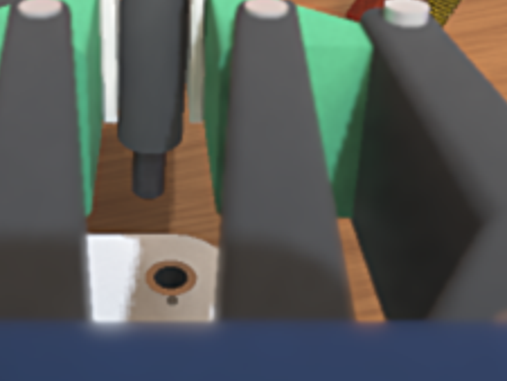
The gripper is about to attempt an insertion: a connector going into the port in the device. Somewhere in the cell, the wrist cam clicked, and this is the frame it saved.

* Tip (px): [148, 192]
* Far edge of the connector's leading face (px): [148, 185]
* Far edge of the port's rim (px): [170, 265]
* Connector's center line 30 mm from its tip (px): [153, 26]
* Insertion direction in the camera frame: [0.00, 0.92, 0.38]
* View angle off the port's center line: 50°
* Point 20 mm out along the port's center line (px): [171, 179]
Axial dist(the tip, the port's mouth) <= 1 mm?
No
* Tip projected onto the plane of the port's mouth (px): [148, 278]
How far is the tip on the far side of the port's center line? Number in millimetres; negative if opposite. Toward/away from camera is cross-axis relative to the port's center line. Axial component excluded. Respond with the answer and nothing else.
-0.2
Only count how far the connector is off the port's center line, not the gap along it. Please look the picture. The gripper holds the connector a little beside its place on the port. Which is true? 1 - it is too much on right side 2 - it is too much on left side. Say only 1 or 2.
2
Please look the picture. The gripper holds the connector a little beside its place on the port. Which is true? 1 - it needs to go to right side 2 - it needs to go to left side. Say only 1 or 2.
1
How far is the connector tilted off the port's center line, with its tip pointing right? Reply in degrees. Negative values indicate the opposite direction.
-2
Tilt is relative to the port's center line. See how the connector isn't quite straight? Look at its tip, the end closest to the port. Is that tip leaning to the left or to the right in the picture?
Left
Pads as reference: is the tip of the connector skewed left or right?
Left
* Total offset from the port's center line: 3.9 mm
